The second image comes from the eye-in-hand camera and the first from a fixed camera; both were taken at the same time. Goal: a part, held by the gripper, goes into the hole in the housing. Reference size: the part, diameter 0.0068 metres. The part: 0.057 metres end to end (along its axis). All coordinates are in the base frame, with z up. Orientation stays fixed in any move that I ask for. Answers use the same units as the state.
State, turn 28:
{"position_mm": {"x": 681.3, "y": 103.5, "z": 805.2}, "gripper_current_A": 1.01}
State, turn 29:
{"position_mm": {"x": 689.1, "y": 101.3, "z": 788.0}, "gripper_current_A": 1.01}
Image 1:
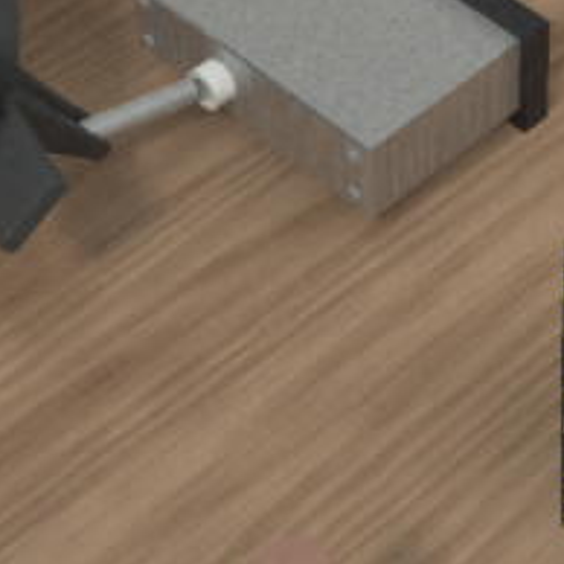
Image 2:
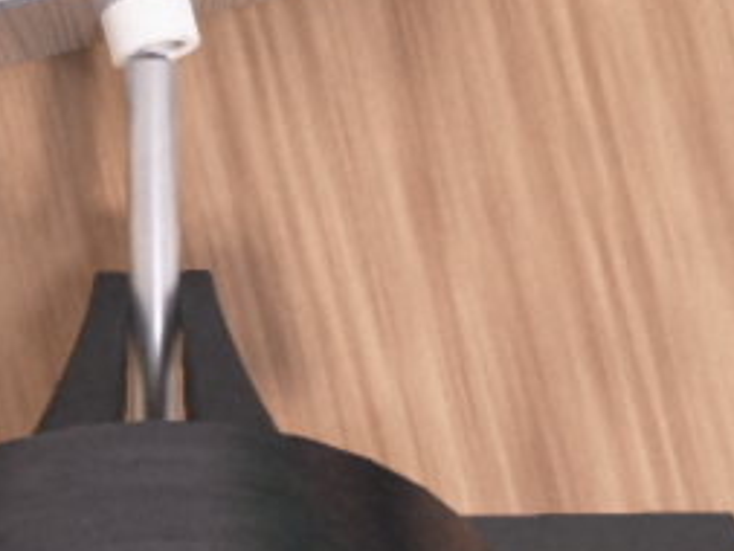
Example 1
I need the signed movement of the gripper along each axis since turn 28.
{"x": 7.8, "y": -2.2, "z": -17.2}
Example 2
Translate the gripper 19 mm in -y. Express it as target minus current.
{"x": 0.0, "y": -19.0, "z": 0.0}
